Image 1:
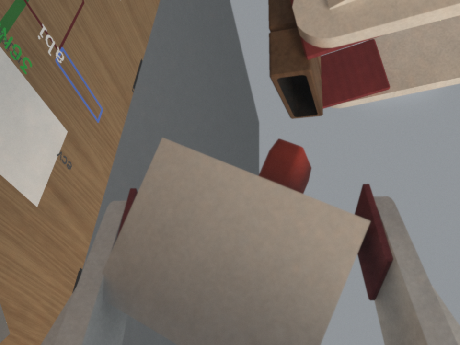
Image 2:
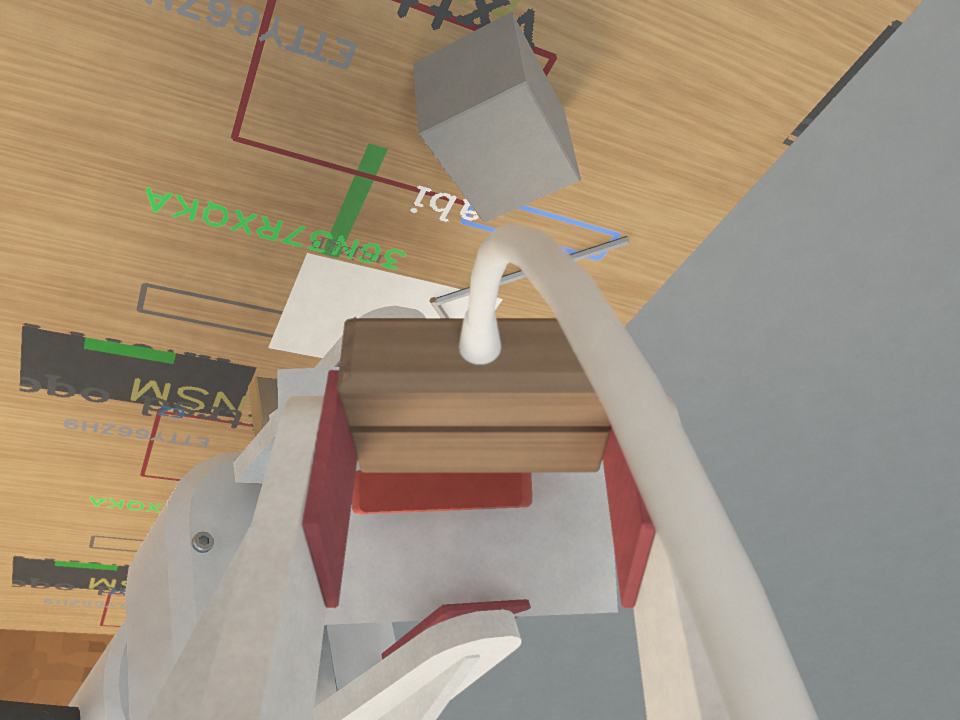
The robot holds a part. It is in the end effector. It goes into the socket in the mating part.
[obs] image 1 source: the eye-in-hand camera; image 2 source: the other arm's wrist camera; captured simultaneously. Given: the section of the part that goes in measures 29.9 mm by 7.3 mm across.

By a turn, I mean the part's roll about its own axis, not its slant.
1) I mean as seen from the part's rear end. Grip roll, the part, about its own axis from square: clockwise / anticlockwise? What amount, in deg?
anticlockwise, 14°
